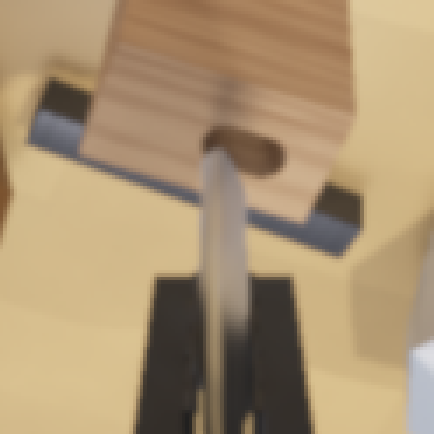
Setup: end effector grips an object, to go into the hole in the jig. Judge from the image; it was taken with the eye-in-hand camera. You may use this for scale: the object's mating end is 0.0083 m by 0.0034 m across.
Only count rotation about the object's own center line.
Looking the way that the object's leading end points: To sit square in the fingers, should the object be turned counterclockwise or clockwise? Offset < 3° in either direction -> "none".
clockwise
